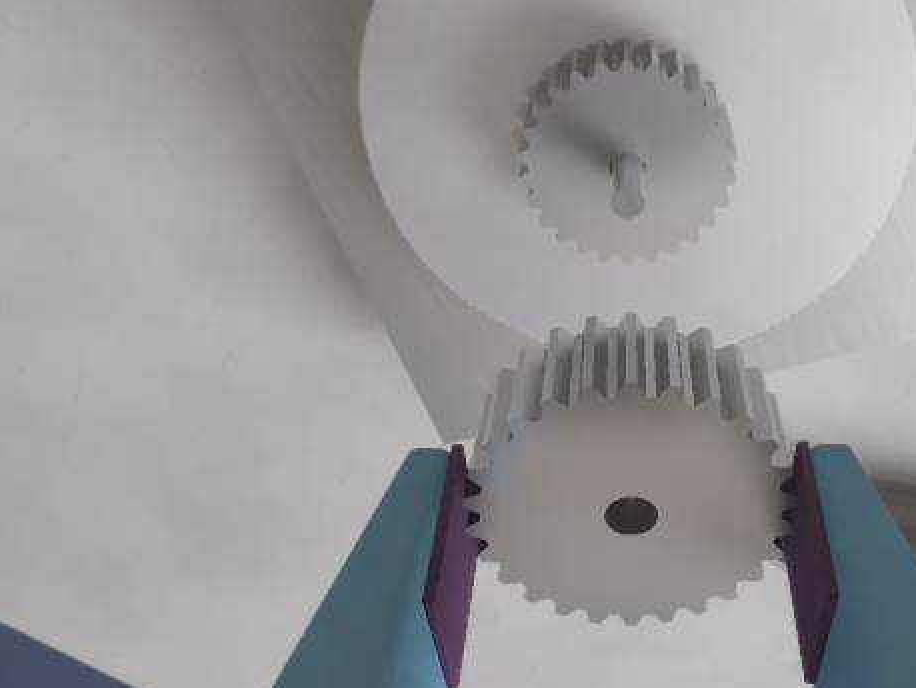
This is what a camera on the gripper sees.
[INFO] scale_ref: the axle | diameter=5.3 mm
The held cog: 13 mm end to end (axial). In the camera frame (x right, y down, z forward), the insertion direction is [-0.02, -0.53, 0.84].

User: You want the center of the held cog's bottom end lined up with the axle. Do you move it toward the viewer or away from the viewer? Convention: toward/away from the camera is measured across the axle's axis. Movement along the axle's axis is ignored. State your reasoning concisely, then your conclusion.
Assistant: Leading end at x=630, y=439, axle at x=627, y=203
Gap along the axis ≈ 41.9 mm
Pushed straight on, it lands at x=629, y=268
Its miss has a component of 64.8 px away from the viewer
Scale that way ≈ 5.6 px/mm
Offset = 64.8 / 5.6 = 11.6 mm
Answer: toward
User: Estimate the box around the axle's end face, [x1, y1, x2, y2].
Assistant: [610, 188, 644, 218]
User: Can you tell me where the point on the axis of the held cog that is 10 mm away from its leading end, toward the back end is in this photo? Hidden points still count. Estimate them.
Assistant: x=631, y=497
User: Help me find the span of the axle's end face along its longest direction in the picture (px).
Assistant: 34
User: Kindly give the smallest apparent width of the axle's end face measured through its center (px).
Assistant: 31
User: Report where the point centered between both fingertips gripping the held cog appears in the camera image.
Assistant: x=631, y=489
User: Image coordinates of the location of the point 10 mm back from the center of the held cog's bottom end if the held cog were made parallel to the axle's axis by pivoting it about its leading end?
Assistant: x=631, y=497
